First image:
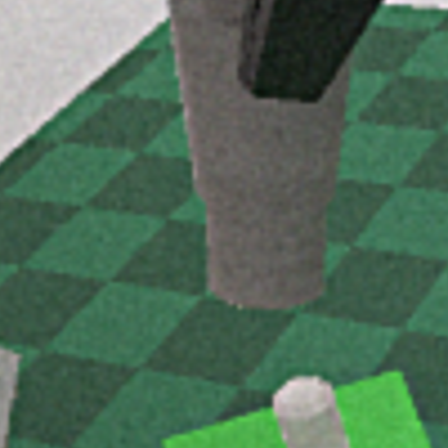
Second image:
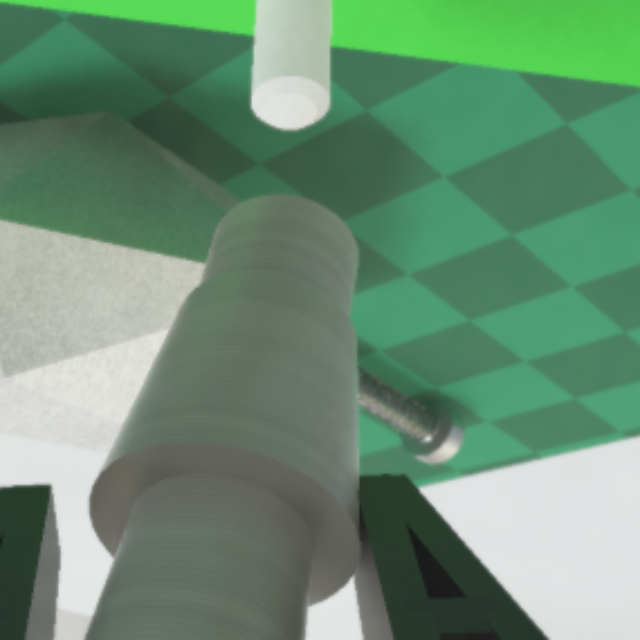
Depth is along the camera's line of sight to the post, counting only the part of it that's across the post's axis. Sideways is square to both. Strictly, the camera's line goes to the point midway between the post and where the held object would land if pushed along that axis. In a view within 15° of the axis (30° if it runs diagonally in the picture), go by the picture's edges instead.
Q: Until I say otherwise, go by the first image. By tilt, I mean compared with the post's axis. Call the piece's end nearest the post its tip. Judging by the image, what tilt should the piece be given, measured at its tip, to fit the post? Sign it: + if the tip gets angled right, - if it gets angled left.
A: 16°
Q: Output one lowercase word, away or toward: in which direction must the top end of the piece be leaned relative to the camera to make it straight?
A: toward
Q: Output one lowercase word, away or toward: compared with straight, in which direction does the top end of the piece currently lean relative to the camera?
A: away
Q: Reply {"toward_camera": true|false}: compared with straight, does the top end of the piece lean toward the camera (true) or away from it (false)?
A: {"toward_camera": false}
